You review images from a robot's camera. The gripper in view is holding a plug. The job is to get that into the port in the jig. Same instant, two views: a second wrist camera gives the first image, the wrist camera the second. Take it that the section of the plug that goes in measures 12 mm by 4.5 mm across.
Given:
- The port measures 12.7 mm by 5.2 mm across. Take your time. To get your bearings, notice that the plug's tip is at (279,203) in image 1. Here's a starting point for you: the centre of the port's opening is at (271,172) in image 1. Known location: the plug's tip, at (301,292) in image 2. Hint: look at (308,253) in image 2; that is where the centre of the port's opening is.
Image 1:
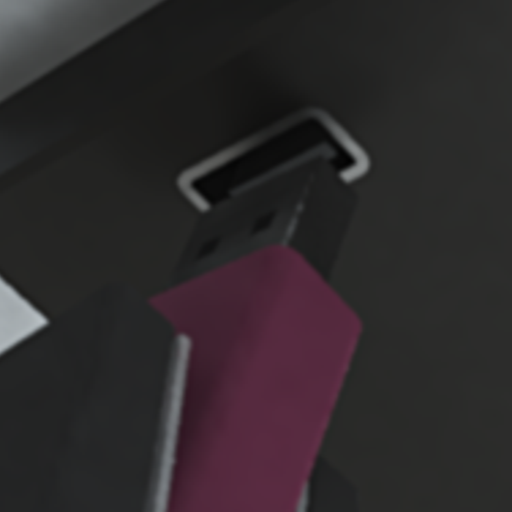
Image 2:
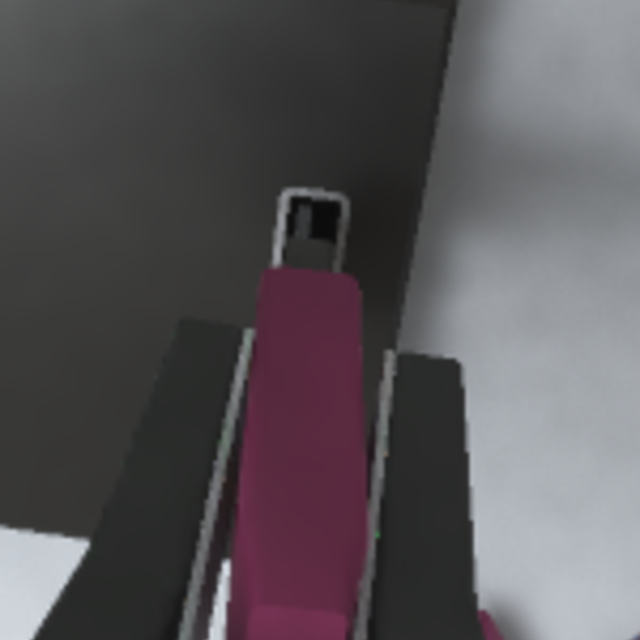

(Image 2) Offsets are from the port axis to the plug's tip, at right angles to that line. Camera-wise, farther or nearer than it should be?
Farther
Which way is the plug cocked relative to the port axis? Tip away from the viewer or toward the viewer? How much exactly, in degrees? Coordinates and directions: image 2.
away, 3°
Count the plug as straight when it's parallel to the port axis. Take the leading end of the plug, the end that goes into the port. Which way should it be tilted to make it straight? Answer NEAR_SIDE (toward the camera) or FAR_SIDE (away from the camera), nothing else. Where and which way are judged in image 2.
NEAR_SIDE
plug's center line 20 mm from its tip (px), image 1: (192,408)
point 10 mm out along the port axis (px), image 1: (240,266)
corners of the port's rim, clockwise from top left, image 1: (186,182), (314,114), (360,163), (231,227)
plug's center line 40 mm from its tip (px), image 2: (293,551)
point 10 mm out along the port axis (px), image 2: (301,306)
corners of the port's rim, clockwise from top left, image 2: (289,194), (342,201), (326,310), (275,304)
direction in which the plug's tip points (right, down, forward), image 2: [-0.02, -0.48, 0.88]
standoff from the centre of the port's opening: 4.3 mm
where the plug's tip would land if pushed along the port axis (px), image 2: (304,269)
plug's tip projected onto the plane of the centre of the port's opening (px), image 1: (292,164)
